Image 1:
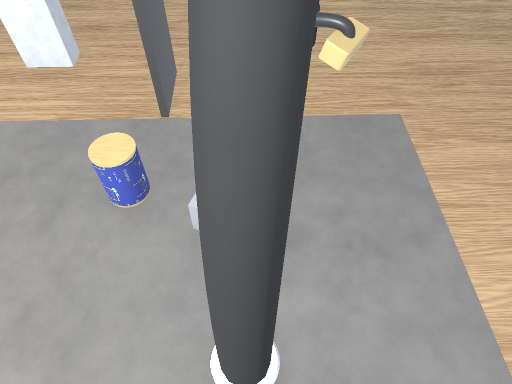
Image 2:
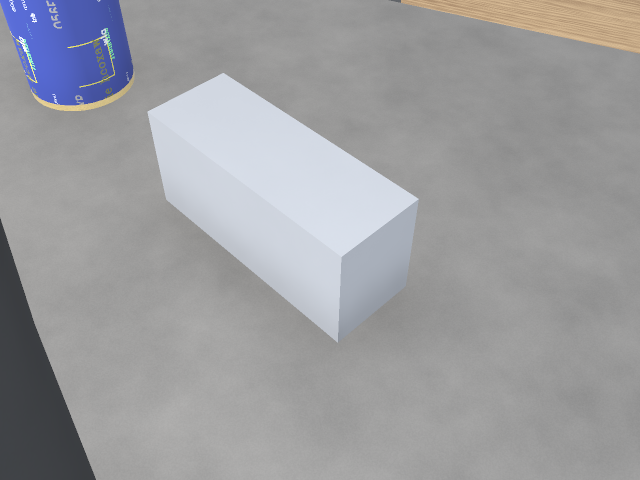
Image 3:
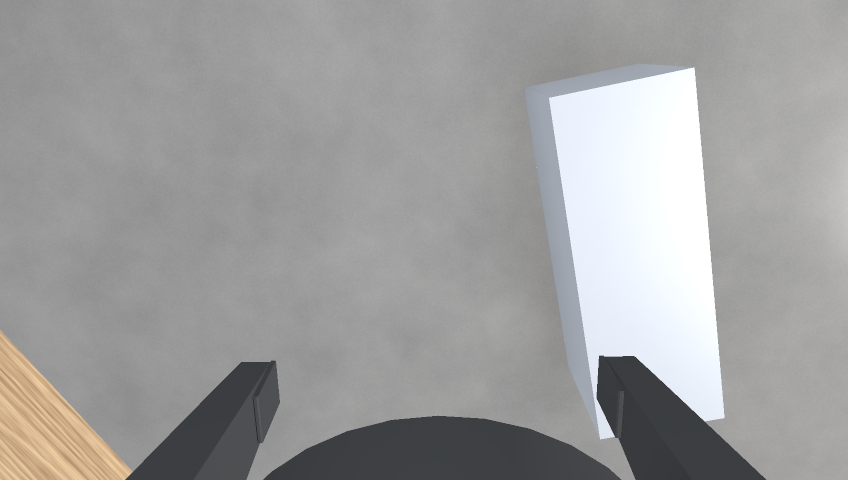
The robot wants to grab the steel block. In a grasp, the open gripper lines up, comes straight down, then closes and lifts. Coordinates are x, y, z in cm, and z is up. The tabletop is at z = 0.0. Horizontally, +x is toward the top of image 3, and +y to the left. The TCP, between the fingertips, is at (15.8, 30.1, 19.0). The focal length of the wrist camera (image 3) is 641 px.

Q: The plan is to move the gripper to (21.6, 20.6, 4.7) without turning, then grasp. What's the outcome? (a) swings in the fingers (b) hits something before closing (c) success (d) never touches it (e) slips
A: b

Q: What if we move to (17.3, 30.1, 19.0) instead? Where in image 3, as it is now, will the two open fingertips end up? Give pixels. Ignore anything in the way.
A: (273, 317) and (602, 312)

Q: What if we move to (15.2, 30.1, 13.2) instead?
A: (324, 305) and (546, 301)

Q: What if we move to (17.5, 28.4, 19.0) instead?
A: (356, 305) and (688, 299)
